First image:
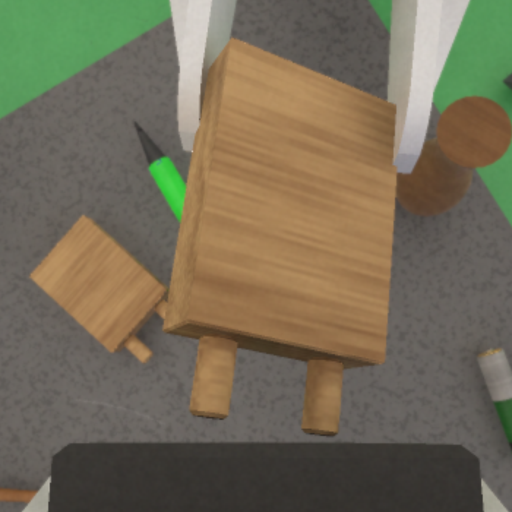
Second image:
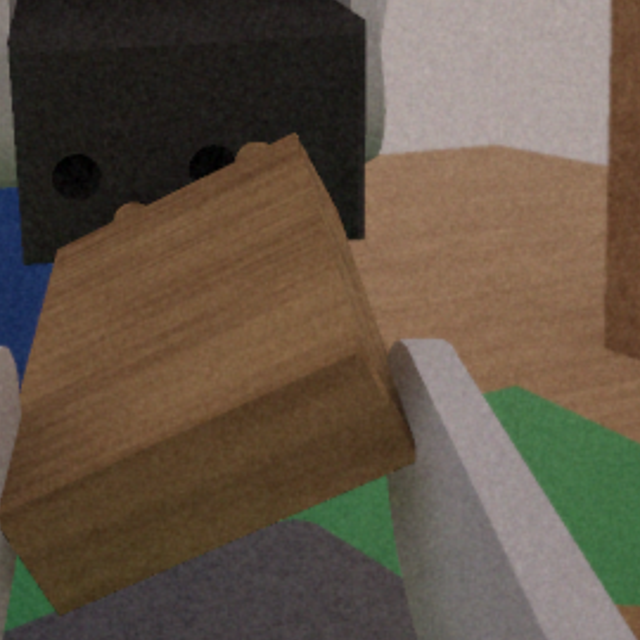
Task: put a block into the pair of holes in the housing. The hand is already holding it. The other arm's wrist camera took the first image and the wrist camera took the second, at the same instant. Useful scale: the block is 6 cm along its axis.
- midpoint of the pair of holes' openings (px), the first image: [310, 443]
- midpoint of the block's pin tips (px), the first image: [265, 426]
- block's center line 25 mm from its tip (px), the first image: [283, 273]
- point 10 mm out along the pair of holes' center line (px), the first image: [309, 376]
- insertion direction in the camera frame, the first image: [0.00, 0.97, -0.25]
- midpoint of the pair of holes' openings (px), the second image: [145, 172]
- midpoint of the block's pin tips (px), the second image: [195, 190]
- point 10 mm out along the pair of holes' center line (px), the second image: [151, 199]
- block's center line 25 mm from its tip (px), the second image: [197, 277]
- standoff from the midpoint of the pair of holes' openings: 2.5 mm
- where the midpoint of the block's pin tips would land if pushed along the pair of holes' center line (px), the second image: [192, 183]
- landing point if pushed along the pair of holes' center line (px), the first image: [265, 442]
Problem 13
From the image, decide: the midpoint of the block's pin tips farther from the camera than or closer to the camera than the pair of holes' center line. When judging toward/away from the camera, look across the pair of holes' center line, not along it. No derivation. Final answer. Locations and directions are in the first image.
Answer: farther
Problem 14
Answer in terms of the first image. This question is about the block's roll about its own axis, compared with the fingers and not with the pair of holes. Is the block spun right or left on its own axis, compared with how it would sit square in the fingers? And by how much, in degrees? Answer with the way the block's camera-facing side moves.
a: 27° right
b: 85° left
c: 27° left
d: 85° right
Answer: a
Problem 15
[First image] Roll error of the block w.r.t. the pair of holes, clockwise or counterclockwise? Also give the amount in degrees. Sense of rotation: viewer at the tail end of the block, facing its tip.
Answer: 27° counterclockwise
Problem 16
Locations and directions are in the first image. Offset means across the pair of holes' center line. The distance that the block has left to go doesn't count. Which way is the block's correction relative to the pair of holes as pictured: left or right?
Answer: Right
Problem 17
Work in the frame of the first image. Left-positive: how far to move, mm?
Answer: -6.8 mm
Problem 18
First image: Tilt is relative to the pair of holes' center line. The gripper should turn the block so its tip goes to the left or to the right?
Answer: So the tip goes to the right.
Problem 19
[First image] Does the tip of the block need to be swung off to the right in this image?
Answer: Yes.
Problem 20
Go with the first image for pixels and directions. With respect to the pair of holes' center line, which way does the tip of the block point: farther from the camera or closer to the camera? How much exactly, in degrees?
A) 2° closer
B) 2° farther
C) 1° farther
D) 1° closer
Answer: A
